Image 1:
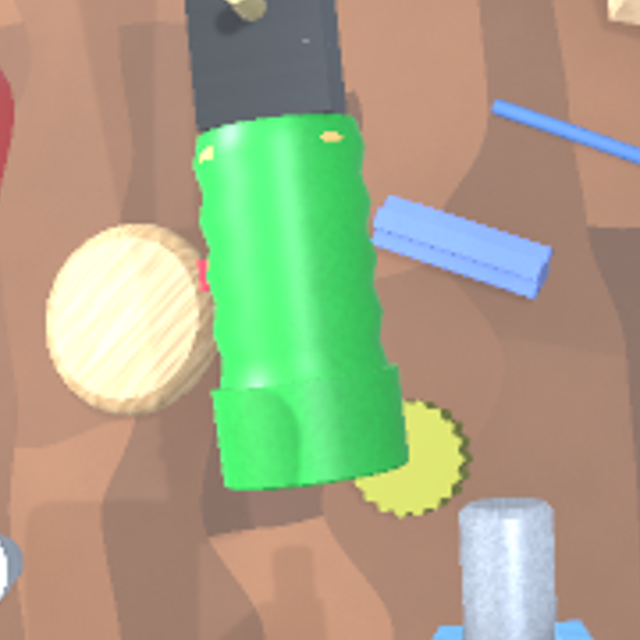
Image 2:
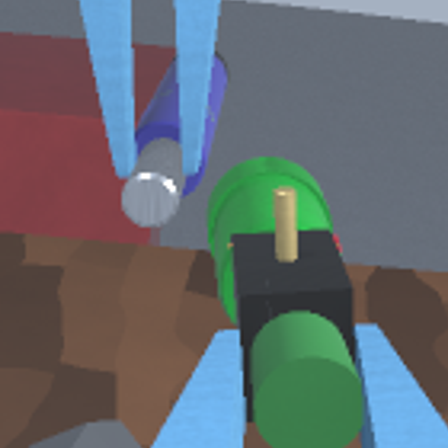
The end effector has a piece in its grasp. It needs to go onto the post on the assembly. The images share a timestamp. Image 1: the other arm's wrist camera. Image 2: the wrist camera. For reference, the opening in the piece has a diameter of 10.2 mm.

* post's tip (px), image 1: [505, 503]
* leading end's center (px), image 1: [317, 473]
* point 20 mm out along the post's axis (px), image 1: [498, 302]
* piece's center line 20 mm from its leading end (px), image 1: [293, 278]
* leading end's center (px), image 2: [266, 214]
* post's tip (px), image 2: [149, 201]
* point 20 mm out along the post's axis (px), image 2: [135, 238]
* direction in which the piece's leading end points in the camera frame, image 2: [-0.13, -0.31, 0.94]
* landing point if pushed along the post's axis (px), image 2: [266, 208]
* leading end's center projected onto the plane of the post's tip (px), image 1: [319, 508]
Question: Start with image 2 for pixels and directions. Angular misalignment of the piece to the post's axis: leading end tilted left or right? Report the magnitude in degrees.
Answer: 4° left
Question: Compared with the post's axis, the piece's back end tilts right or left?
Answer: right
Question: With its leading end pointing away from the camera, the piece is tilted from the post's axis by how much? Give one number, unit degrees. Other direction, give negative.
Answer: 1
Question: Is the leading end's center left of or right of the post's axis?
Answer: right
